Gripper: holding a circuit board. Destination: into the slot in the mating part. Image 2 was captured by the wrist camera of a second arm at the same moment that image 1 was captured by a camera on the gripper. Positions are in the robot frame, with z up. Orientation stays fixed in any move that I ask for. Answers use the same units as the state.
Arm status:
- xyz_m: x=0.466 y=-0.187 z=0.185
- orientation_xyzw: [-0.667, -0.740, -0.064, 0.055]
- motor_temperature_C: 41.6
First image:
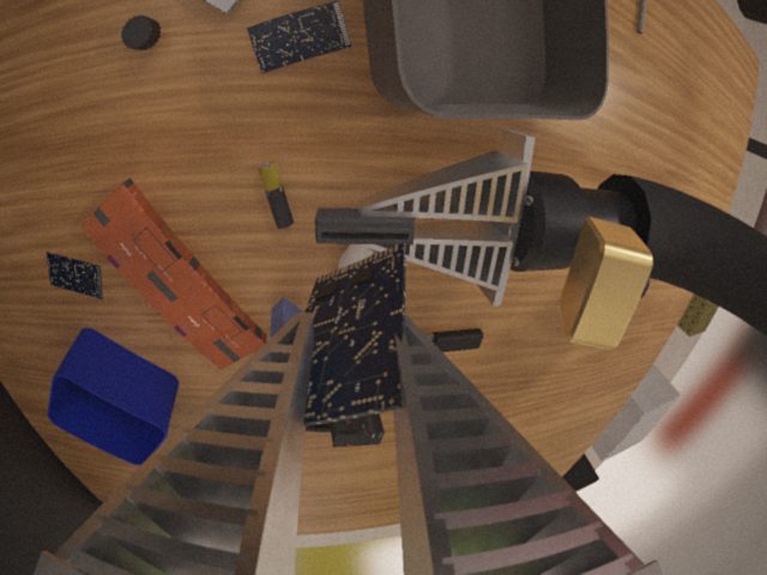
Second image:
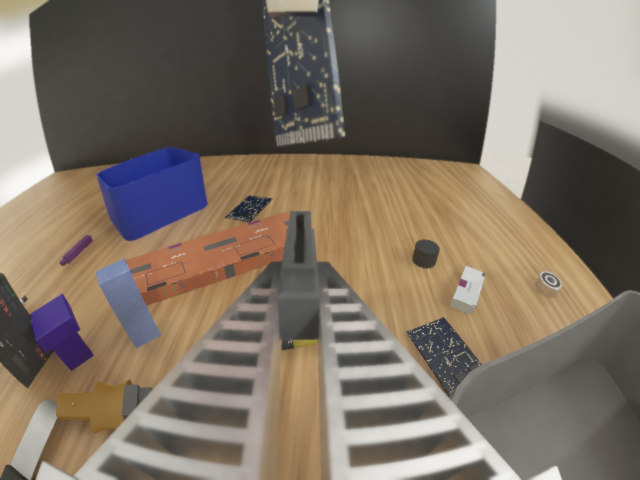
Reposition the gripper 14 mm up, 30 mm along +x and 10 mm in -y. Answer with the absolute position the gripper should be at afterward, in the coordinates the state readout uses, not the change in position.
x=0.496 y=-0.197 z=0.199
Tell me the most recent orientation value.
[-0.667, -0.740, -0.064, 0.055]
